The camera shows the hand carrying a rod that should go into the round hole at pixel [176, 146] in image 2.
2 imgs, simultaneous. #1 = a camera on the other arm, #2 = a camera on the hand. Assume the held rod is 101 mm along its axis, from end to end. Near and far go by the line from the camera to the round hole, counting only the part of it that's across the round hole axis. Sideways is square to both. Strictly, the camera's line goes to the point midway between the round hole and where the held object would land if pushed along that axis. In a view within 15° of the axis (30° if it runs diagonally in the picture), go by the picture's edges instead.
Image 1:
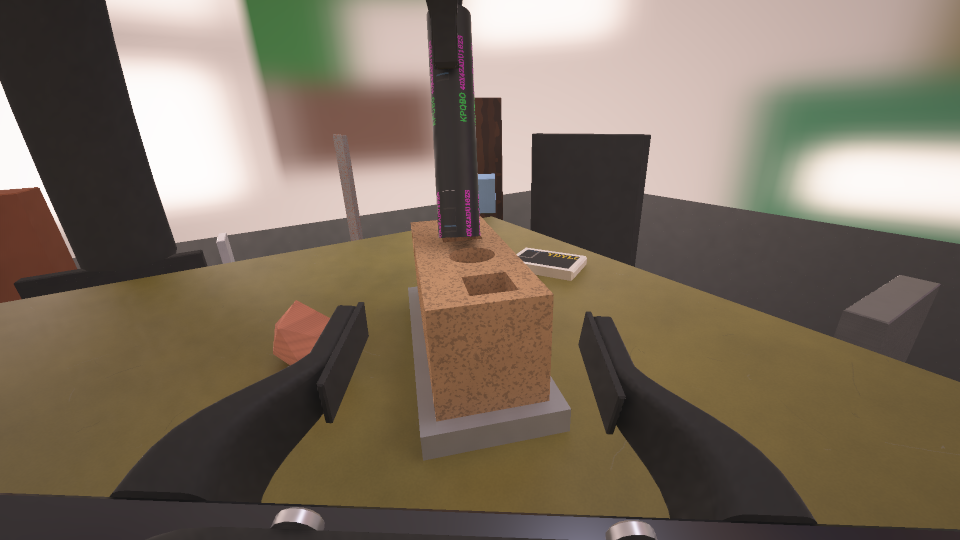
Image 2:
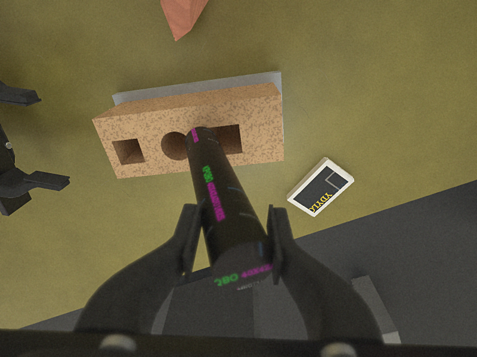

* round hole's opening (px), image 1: (471, 254)
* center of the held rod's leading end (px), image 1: (459, 236)
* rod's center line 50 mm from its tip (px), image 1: (454, 131)
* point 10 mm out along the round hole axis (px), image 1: (470, 233)
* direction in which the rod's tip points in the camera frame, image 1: [0.04, 0.99, 0.10]
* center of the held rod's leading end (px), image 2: (201, 141)
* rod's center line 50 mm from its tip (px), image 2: (215, 181)
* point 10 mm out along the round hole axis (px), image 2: (172, 152)
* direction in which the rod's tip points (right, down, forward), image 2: [-0.26, -0.50, 0.83]
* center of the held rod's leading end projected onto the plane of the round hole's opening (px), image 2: (201, 139)
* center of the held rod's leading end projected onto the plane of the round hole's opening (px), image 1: (459, 244)

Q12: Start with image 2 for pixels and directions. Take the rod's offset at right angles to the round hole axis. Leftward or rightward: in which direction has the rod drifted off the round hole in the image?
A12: Rightward

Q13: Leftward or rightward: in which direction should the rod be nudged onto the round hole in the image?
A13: Leftward

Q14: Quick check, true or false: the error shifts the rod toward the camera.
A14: True

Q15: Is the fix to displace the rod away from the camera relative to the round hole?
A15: Yes

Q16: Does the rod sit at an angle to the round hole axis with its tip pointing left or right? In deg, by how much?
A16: left, 14.1°

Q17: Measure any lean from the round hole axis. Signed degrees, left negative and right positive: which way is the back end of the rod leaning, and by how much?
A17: +14.1°

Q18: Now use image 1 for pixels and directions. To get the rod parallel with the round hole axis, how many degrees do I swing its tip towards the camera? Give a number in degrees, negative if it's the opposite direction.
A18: -15.8

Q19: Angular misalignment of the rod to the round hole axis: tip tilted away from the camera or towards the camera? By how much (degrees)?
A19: towards, 15.8°
